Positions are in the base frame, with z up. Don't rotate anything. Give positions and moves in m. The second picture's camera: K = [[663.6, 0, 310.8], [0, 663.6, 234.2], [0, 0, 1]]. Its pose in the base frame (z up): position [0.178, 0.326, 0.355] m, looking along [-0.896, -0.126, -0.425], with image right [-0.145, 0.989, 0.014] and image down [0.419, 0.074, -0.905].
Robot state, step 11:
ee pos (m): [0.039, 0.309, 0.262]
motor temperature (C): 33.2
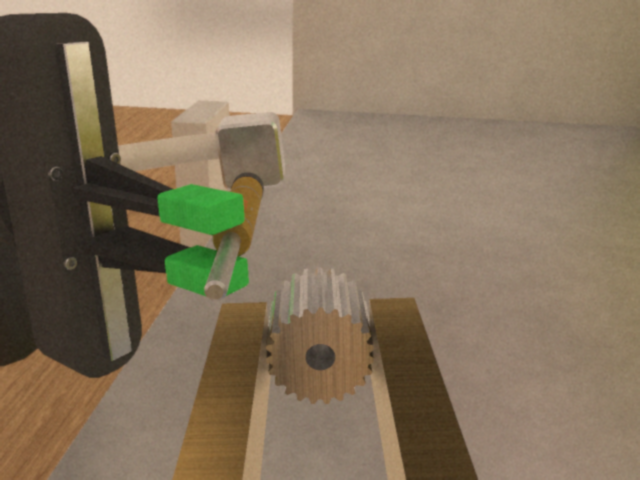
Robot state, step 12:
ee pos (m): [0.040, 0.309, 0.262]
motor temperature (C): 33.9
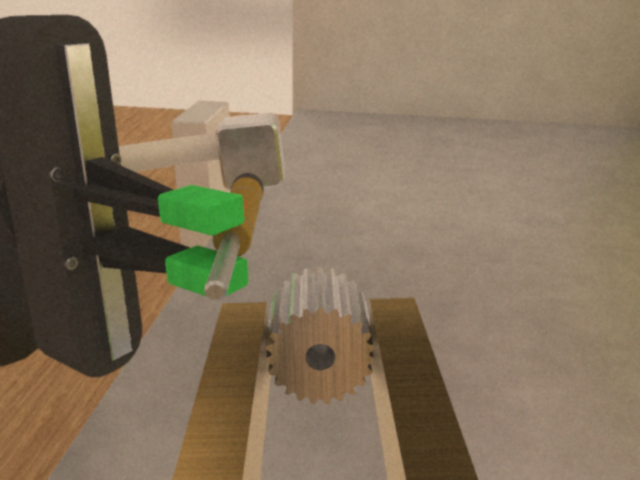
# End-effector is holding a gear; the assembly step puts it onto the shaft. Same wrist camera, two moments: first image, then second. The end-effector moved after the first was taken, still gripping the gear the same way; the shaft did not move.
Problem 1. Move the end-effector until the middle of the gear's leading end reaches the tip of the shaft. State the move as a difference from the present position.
[0.002, -0.028, 0.005]

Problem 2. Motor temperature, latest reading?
33.9 C

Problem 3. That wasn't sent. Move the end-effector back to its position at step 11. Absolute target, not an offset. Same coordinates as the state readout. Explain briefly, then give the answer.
Now at [0.040, 0.309, 0.262]
Move by [-0.001, 0.000, 0.000]
x: 0.040 - 0.001 = 0.039
y: 0.309 + 0.000 = 0.309
z: 0.262 + 0.000 = 0.262
Answer: [0.039, 0.309, 0.262]
